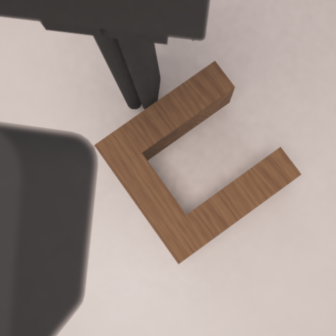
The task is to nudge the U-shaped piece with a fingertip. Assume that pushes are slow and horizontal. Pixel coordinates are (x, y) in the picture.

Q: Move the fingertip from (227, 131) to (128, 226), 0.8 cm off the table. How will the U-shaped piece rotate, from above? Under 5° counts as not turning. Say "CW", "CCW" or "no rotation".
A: no rotation
